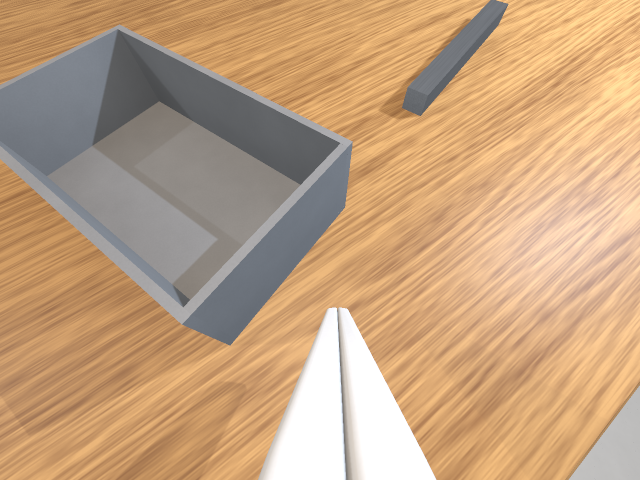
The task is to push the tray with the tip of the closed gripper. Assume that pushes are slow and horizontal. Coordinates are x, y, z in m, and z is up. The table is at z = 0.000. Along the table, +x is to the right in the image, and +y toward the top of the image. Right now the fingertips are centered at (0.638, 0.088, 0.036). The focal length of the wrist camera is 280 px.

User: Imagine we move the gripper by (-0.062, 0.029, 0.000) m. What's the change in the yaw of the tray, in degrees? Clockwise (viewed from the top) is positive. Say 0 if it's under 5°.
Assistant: 8

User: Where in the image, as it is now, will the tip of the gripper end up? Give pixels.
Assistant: (194, 247)

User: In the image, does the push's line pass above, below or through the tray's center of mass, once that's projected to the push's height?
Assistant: Below it

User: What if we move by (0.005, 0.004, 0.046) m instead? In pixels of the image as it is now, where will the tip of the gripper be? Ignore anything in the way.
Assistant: (363, 256)

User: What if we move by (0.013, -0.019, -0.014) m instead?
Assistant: (369, 371)
